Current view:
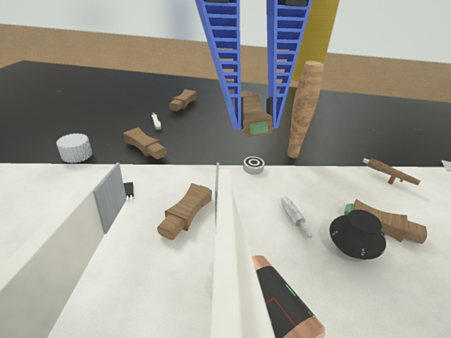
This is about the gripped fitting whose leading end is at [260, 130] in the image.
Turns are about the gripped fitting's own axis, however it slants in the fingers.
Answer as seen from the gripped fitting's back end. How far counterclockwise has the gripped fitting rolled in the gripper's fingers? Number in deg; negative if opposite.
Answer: -10
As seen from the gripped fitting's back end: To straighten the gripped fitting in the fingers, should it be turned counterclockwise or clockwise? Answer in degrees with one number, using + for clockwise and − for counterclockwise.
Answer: -10
